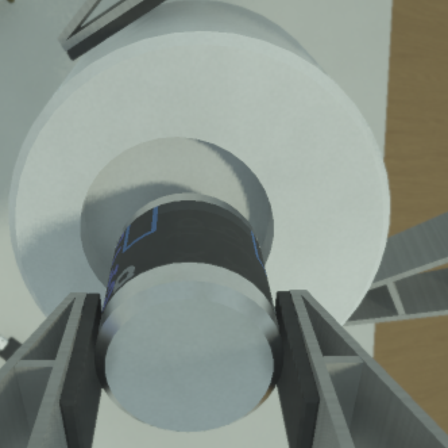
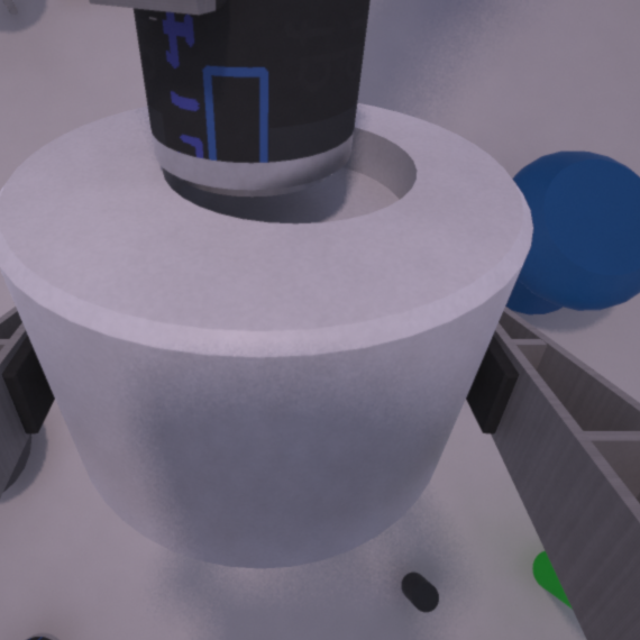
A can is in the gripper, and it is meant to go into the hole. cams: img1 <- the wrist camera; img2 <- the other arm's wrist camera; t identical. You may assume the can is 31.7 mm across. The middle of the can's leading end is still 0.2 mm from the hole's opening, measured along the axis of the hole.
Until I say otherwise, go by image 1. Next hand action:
Move the can 5.4 mm closer to the camera. Then push it straight in.

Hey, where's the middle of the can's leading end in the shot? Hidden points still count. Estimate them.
(187, 259)

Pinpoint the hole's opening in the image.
(177, 236)

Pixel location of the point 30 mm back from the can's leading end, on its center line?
(188, 338)

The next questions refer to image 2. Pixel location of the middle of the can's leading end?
(253, 158)

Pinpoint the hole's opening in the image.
(288, 160)

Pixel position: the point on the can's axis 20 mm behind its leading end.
(251, 17)

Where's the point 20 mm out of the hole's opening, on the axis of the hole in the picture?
(294, 20)

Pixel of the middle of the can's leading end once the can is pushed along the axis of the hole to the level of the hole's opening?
(253, 159)

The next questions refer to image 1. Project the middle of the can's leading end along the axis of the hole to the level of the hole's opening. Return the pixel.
(187, 259)

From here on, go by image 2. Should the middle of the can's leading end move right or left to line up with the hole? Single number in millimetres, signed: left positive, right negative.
-5.9

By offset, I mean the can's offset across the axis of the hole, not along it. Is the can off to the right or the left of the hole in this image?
The left
